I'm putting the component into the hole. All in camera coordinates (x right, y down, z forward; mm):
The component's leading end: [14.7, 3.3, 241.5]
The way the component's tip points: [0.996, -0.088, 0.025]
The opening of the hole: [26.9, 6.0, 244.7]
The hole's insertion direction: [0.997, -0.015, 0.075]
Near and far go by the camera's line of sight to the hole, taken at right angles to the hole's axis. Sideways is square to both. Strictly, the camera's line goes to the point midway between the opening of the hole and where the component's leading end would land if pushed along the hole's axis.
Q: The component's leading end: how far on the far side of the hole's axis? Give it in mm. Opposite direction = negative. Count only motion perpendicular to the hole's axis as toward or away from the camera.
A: -2.3
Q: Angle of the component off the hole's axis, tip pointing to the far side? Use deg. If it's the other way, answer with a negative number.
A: -3
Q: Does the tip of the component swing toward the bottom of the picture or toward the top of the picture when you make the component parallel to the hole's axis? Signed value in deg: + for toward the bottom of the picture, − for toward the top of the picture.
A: 4
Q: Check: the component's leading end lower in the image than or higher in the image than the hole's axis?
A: higher
